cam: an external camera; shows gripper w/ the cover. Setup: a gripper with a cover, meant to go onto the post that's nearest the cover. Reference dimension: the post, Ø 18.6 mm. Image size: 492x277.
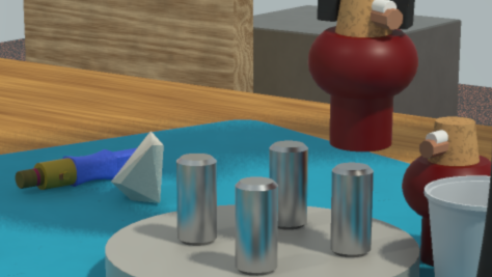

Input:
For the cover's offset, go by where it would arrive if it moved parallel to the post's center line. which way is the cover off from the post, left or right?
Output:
right
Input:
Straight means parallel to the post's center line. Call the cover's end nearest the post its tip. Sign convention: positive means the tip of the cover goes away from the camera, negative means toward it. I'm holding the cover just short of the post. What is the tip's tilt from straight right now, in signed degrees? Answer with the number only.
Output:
3
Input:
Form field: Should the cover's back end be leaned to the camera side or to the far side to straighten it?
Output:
The back end should be leaned 3° to the far side.
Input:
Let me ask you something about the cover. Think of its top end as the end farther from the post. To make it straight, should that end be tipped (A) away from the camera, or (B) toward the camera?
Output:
A
